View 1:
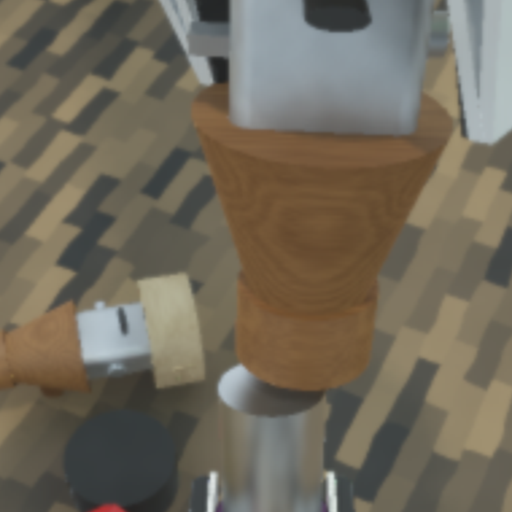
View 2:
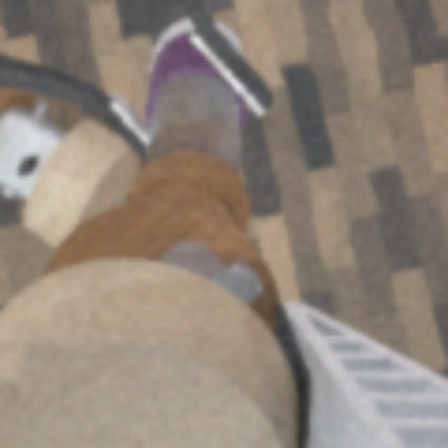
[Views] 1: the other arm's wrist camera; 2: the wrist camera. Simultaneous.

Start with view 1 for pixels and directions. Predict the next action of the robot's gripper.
Tilt the held attachment's tail end 3° left and 4° to the far side, pivoting on its leading end. Move the held attachment 5 mm left and 5 mm to the near side. Then guide it straight on.
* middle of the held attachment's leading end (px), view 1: (302, 351)
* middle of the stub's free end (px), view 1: (272, 386)
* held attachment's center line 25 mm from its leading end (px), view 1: (314, 209)
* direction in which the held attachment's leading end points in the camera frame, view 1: [-0.05, 0.80, 0.60]
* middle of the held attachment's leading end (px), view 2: (189, 207)
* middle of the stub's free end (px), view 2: (193, 163)
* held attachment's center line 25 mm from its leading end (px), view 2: (171, 270)
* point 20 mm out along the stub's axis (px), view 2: (190, 211)
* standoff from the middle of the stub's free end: 4 mm
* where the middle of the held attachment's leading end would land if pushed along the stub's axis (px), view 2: (189, 198)
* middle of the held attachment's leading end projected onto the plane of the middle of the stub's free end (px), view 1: (302, 371)
